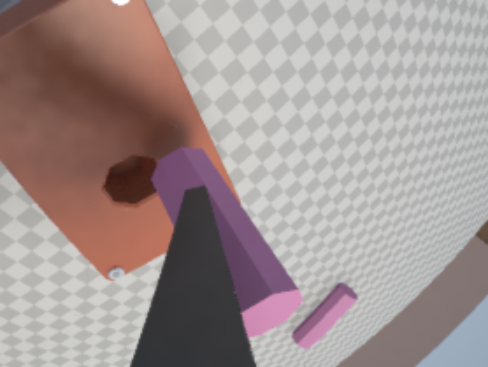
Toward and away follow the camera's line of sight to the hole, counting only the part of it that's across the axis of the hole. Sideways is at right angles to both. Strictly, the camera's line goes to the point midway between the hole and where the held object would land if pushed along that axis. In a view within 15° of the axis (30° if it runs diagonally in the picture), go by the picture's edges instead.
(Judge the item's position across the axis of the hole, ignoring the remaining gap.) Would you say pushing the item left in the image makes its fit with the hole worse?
No

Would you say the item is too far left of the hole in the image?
No

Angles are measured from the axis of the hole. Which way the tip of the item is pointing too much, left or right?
It points too much to the right.

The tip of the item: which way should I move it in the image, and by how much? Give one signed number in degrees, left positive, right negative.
2°

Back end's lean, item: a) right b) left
b

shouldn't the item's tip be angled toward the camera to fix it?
no

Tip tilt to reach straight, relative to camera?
4° away from the camera.

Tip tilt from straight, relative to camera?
4° toward the camera.

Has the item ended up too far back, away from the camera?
No

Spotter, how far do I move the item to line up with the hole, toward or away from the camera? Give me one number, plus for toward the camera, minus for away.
-5 mm
